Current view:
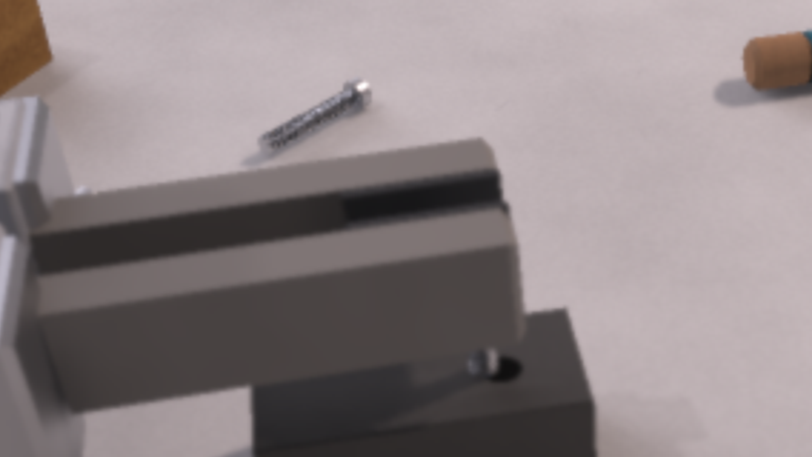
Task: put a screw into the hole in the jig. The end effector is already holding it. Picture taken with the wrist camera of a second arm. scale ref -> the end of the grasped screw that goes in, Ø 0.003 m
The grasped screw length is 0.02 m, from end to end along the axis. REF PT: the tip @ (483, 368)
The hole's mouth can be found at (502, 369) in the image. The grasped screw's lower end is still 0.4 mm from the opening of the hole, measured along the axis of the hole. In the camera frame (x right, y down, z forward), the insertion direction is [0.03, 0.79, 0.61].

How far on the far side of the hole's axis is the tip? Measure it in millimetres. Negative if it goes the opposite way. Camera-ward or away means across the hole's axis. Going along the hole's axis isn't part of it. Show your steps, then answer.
Tip at (483, 368), hole at (502, 369)
Gap along the axis ≈ 0.4 mm
Pushed straight in, it lands at (483, 371)
Its miss has a component of 0.4 px to the near side
Scale that way ≈ 6.04 px/mm
Offset = 0.4 / 6.04 = 0.1 mm
So: -0.1

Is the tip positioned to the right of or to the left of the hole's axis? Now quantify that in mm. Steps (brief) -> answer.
Tip at (483, 368), hole at (502, 369)
Gap along the axis ≈ 0.4 mm
Pushed straight in, it lands at (483, 371)
Its miss has a component of 18.5 px left
Scale that way ≈ 9.31 px/mm
Offset = 18.5 / 9.31 = 2.0 mm
So: 2.0 mm left

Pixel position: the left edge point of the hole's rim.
(481, 371)

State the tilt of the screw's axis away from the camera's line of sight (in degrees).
49

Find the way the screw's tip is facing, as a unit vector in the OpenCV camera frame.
[0.05, 0.78, 0.62]
